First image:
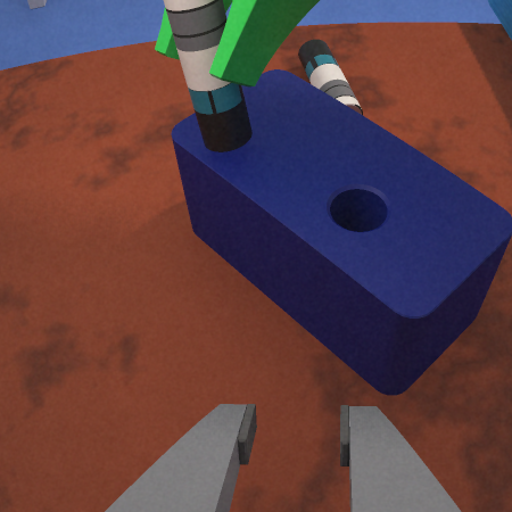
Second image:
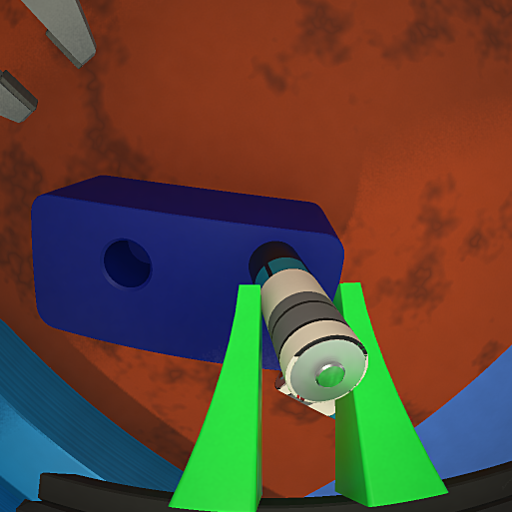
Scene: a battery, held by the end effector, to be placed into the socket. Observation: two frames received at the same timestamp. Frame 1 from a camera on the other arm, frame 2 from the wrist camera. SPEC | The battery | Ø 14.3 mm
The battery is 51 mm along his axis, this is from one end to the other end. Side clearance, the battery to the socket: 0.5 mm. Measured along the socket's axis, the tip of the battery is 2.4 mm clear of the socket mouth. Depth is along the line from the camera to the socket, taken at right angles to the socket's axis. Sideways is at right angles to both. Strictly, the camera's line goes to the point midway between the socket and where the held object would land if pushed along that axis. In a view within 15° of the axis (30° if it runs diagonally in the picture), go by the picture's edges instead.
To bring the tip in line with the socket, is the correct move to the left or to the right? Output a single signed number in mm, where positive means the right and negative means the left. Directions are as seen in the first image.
35.6
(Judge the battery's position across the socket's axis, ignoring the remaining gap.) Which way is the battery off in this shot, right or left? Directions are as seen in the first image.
It's off to the left.
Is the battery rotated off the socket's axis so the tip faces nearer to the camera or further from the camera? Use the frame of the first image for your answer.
nearer
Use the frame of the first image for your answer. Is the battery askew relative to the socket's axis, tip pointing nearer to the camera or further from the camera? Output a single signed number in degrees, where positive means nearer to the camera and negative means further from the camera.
7
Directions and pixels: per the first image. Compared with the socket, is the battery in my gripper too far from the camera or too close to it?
It's too far from the camera.
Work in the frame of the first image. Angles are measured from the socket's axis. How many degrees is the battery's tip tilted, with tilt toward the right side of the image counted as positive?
7°
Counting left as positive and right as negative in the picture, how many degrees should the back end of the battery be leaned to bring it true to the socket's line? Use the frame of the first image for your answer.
-7°
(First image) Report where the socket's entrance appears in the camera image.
(359, 207)
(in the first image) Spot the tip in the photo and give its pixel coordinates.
(228, 138)
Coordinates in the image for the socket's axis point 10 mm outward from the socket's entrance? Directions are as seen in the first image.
(361, 181)
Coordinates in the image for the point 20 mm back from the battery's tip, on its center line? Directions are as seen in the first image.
(213, 80)
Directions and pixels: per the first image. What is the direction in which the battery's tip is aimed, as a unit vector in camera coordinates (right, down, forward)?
[0.09, 0.58, 0.81]
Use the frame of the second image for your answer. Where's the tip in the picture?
(273, 264)
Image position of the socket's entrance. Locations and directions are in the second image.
(125, 265)
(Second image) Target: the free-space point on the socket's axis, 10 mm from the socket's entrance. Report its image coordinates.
(113, 278)
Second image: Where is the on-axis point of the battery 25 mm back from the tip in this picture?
(294, 305)
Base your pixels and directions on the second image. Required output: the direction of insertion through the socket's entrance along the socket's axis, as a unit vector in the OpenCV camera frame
[0.01, -0.14, 0.99]
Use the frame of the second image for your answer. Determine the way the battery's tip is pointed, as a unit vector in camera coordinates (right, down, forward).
[-0.17, -0.15, 0.97]
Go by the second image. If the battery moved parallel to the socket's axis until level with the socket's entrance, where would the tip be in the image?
(273, 261)
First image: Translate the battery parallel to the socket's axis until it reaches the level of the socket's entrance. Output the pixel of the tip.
(229, 144)
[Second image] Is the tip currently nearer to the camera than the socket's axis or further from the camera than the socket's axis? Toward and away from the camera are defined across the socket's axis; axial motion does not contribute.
nearer
